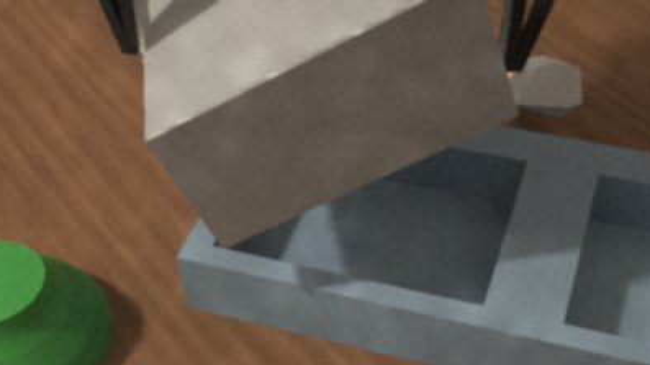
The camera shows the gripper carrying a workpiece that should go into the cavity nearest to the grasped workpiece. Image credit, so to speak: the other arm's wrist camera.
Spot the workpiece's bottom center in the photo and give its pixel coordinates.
(346, 116)
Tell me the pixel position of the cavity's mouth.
(374, 202)
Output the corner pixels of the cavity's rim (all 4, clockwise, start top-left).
(283, 116), (527, 161), (483, 306), (211, 245)
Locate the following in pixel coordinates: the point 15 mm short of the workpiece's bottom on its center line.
(314, 50)
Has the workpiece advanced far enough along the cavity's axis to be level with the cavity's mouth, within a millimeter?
No
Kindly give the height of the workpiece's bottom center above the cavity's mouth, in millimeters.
23.2
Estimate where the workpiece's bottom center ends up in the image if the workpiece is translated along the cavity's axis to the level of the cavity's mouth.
(346, 210)
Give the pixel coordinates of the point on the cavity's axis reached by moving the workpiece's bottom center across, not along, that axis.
(377, 108)
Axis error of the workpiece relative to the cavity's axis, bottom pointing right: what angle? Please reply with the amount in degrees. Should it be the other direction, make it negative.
22.2
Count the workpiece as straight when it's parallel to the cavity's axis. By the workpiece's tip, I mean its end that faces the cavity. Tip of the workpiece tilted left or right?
Right
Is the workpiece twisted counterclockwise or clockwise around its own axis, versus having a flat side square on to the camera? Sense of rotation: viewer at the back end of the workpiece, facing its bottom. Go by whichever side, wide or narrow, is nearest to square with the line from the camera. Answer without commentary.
Clockwise
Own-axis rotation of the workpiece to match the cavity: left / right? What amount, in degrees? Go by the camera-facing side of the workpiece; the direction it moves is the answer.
26.6 degrees left
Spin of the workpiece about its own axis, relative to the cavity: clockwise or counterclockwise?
Counterclockwise
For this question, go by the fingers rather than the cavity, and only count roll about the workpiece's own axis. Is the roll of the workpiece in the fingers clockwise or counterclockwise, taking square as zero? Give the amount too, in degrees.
16.3 degrees counterclockwise
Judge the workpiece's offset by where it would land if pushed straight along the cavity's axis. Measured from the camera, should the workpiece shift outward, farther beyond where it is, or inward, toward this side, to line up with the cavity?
Outward
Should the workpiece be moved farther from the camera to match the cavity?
Yes
